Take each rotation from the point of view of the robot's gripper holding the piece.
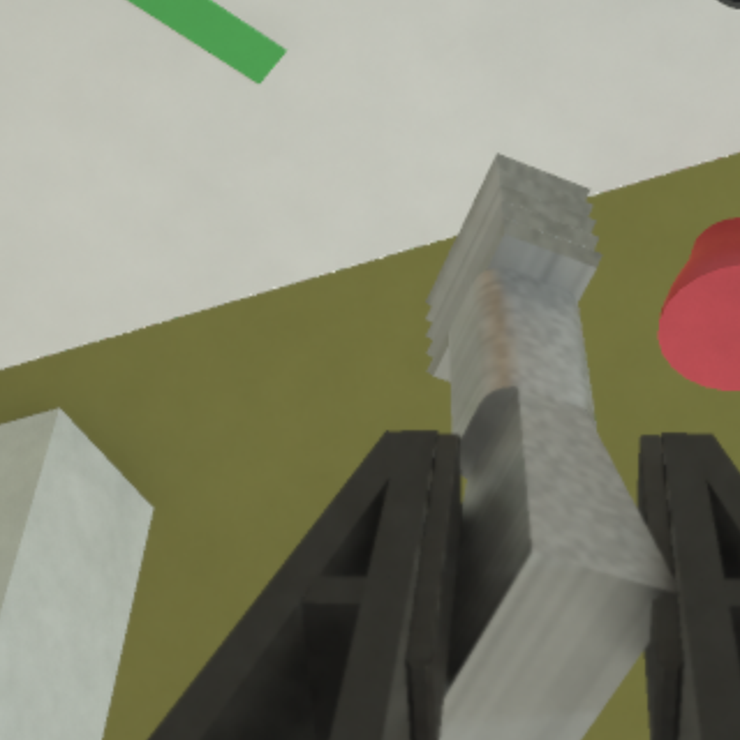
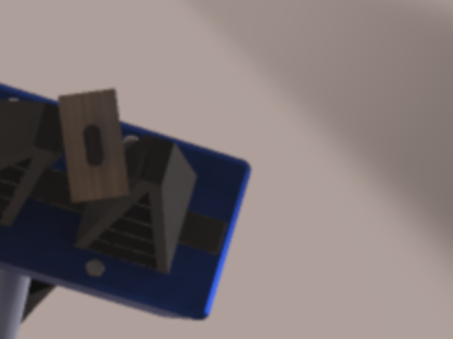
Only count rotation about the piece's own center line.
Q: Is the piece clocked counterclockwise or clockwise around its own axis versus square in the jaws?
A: Clockwise
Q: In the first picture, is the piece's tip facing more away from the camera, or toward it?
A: Away
